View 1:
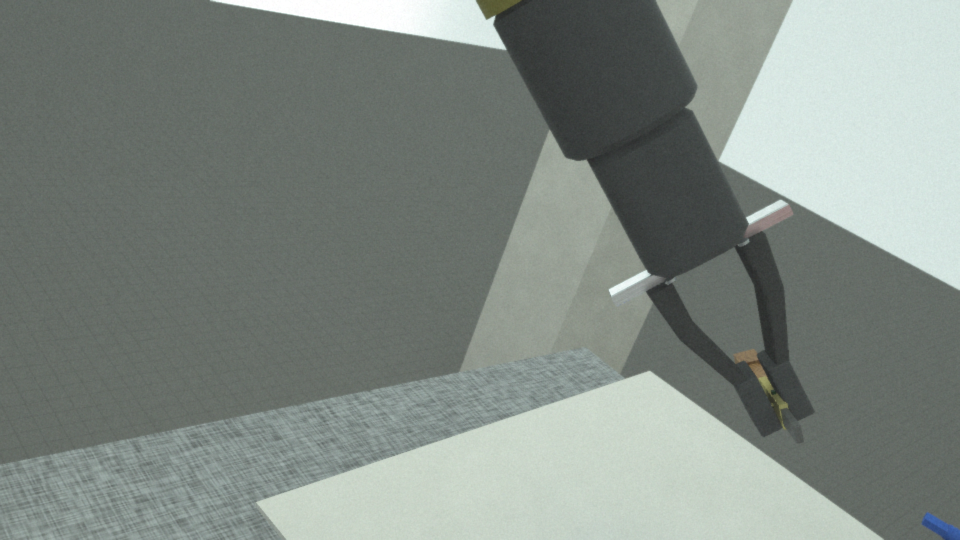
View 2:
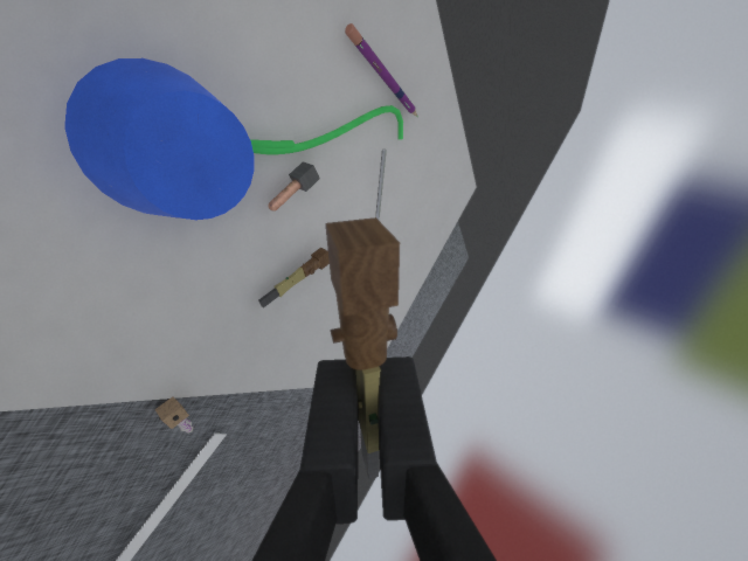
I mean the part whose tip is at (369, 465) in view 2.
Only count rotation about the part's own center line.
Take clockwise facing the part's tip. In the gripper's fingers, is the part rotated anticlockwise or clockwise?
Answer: Clockwise
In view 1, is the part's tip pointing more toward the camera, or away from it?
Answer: Toward
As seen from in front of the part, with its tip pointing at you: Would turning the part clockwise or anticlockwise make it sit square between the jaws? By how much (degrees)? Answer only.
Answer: Anticlockwise, 13.9 degrees
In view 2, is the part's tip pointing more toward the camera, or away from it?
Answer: Away
